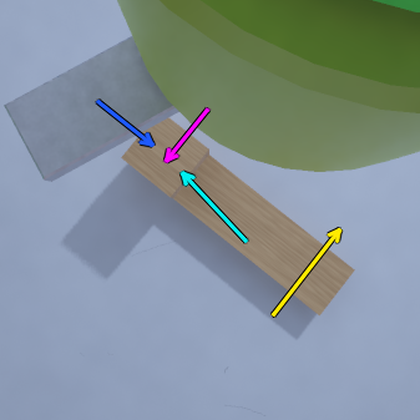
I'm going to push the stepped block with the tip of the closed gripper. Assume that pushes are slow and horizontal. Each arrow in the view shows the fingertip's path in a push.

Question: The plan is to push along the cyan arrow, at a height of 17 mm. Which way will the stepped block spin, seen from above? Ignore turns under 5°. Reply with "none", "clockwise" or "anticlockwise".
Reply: none
